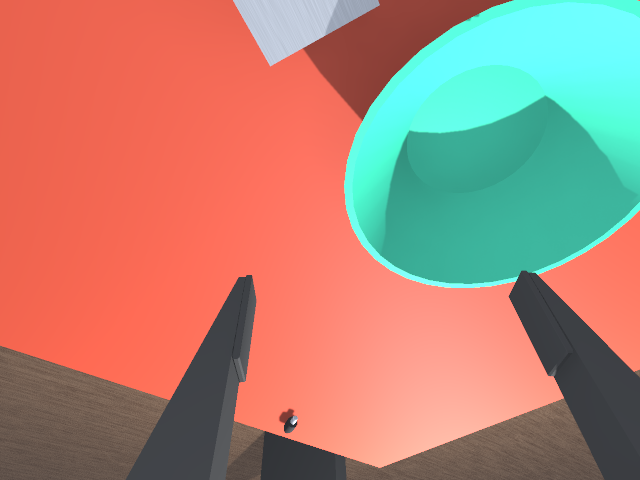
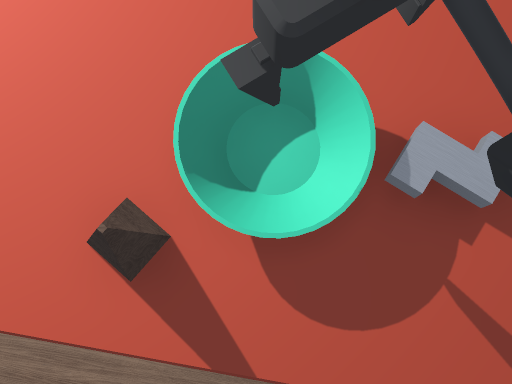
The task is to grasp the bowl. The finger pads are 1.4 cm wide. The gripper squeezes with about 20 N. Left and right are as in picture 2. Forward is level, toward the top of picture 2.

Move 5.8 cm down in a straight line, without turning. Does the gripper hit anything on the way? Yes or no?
No
